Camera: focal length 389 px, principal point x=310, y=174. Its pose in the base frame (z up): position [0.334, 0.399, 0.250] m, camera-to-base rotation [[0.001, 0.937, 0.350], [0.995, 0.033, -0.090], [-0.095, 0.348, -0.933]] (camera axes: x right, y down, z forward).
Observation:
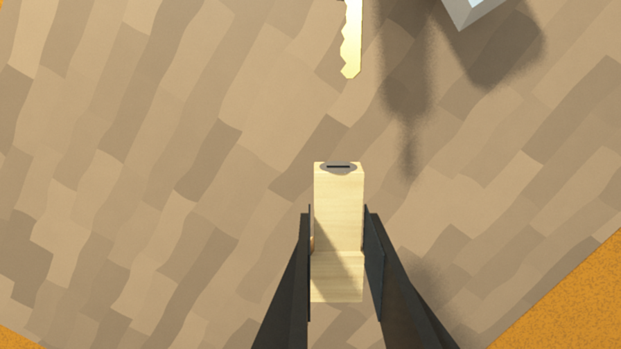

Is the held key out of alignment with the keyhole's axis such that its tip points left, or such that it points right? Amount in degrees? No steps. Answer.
right, 1°
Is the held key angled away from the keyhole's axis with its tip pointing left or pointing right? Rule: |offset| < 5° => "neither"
neither
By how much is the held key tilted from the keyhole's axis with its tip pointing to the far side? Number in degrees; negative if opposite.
-12
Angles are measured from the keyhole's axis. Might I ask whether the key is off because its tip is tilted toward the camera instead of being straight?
Yes
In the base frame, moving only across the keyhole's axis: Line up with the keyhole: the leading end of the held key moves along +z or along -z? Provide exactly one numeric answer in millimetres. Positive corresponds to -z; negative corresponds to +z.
-31.4
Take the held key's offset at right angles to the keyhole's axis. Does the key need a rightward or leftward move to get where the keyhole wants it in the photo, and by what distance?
Leftward, 3.8 mm
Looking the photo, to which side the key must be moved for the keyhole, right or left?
Left
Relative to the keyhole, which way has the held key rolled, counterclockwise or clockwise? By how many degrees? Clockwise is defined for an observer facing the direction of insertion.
clockwise, 19°
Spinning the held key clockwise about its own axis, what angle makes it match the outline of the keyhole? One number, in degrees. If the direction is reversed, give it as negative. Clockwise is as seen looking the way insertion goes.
-19
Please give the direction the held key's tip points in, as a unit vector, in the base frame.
[0.98, 0.01, 0.21]
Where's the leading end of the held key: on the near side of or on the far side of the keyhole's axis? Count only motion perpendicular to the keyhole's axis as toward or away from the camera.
far side
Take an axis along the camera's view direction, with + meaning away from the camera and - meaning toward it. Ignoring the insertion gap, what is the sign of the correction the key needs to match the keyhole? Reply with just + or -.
-
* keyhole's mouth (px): x=338, y=166
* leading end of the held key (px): x=350, y=78
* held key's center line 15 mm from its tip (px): x=351, y=42
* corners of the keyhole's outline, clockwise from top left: x=326, y=165, x=349, y=165, x=350, y=167, x=326, y=167
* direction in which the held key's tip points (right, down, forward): [-0.01, 0.99, 0.15]
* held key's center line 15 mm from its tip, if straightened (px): x=351, y=41
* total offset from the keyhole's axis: 31.6 mm
